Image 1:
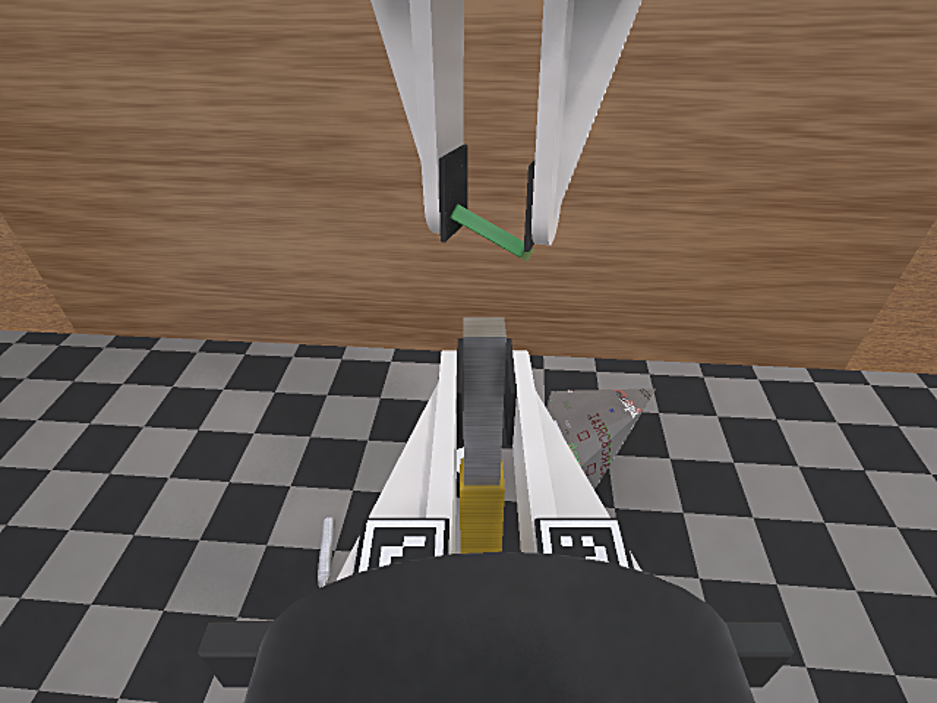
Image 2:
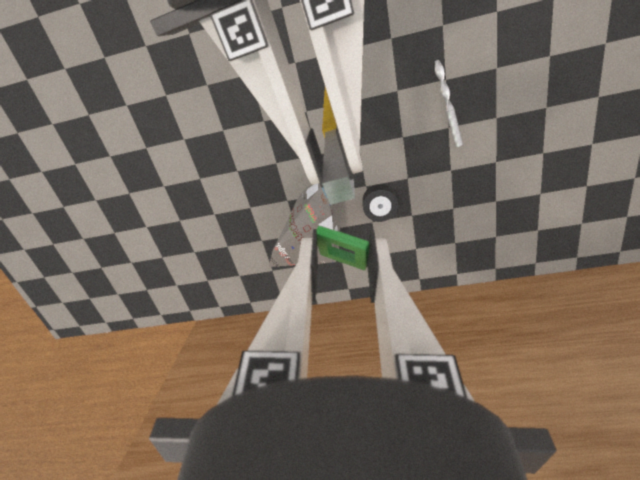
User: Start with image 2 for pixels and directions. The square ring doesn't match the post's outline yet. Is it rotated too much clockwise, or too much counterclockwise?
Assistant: It's rotated too much clockwise.
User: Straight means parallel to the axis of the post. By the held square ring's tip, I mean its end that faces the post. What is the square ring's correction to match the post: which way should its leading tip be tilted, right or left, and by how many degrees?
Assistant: Left, 23 degrees
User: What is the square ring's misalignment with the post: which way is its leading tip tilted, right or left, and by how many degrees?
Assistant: Right, 23 degrees
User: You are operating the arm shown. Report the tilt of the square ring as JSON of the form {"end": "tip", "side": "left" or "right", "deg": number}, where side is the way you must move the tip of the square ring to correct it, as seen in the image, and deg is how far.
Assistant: {"end": "tip", "side": "left", "deg": 23}
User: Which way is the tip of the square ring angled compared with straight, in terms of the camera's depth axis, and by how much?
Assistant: Toward the camera, 25°
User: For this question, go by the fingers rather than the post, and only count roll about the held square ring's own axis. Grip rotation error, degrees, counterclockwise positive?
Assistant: +5°
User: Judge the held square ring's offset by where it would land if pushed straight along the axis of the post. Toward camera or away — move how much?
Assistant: 15.2 mm toward the camera.
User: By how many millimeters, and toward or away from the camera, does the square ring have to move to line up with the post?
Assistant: 15.2 mm toward the camera.
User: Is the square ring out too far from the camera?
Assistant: Yes
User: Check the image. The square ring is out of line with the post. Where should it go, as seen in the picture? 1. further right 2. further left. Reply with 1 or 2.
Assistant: 2
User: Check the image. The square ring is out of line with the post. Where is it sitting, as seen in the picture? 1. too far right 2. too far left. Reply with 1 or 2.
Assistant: 1
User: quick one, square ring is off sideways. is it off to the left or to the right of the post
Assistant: to the right
